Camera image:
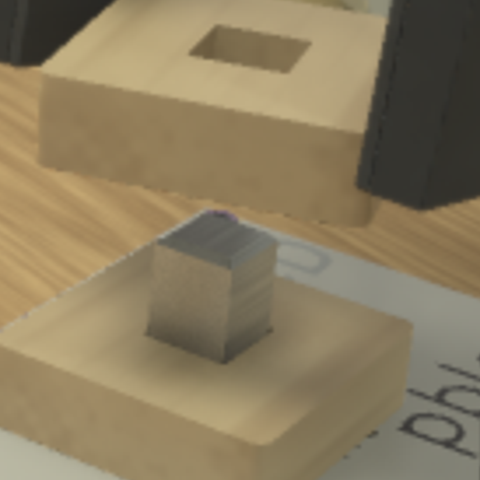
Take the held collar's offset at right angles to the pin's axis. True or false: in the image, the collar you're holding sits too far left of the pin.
False

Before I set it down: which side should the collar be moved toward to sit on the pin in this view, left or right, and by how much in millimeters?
Left, 1.6 millimeters

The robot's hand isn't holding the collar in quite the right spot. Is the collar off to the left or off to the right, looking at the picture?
It's off to the right.

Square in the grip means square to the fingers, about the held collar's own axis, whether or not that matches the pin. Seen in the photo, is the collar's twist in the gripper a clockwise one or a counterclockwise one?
It's a counterclockwise twist.

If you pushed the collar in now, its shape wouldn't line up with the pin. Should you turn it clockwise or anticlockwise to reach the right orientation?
Turn it clockwise.

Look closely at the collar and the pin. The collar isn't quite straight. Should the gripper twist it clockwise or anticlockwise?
clockwise
